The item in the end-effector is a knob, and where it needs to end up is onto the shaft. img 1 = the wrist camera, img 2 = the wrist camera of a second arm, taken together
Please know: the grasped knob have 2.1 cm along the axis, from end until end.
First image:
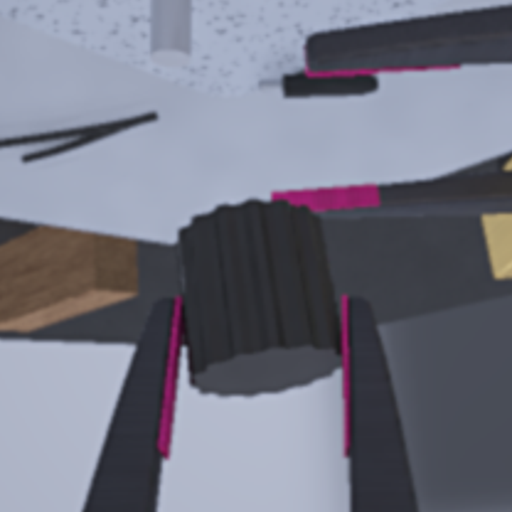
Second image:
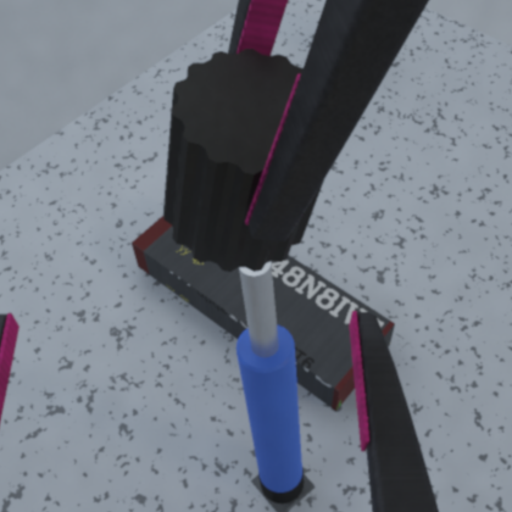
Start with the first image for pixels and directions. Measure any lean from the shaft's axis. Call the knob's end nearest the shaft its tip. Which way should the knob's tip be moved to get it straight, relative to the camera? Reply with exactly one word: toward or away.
toward
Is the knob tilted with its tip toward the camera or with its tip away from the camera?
It's tilted 13° with its tip away from the camera.
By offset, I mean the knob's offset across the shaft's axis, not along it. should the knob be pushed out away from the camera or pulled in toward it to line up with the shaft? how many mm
pulled in toward the camera, 0.9 mm
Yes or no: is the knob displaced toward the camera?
No
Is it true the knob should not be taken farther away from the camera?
Yes
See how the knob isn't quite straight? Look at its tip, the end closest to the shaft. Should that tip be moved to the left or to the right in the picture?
Right
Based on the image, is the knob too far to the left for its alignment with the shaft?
No
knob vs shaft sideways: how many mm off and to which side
11.2 mm, right
